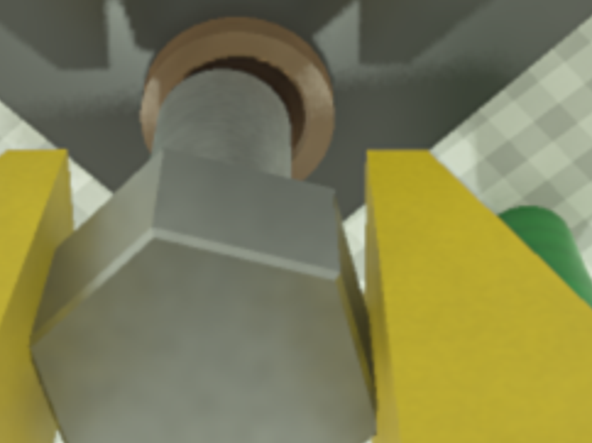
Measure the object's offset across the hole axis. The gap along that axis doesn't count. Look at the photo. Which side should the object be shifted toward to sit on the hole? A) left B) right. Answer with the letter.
B
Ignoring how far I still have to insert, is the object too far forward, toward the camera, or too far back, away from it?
It's too far forward.
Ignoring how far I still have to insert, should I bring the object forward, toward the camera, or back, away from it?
I should bring it back.
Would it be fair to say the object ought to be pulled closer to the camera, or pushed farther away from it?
pushed
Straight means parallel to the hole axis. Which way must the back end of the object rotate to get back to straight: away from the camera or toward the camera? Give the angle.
Away from the camera, 4°
